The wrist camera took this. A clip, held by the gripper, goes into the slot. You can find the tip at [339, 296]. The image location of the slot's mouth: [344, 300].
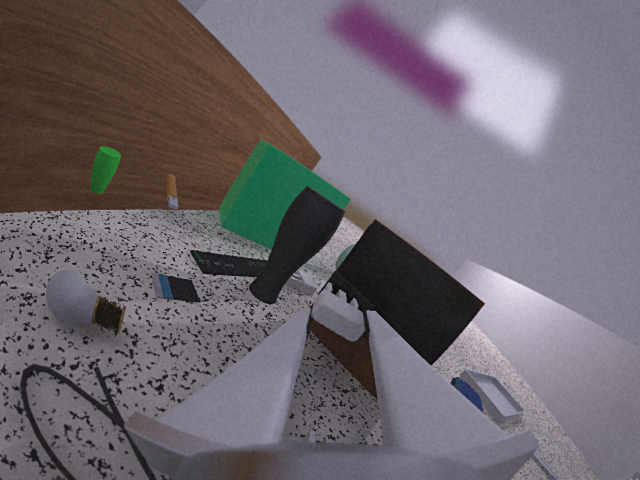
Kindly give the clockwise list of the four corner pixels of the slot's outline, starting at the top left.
[335, 282], [362, 307], [353, 319], [327, 293]

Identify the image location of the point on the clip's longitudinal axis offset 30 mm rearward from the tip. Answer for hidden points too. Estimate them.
[338, 320]

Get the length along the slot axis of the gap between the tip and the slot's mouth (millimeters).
5.6 mm

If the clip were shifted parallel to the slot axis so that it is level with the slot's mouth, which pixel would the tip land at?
[343, 296]

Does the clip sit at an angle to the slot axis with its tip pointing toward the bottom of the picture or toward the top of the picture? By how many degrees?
Up, 23°

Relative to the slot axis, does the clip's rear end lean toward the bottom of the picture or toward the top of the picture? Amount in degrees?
Down, 23°

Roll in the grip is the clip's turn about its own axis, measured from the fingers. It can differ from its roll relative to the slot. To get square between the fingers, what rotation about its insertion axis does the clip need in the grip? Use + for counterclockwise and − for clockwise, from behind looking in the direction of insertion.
32°

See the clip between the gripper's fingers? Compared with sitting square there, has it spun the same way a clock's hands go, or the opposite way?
It has spun the same way as a clock's hands, by 32°.

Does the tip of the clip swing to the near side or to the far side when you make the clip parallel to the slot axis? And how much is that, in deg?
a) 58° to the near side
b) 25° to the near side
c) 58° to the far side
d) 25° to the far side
b

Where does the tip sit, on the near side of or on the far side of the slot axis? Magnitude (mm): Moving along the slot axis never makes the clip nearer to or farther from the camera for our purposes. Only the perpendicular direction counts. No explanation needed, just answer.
Far side, 0.4 mm

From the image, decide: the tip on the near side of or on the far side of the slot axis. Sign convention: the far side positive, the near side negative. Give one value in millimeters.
0.4
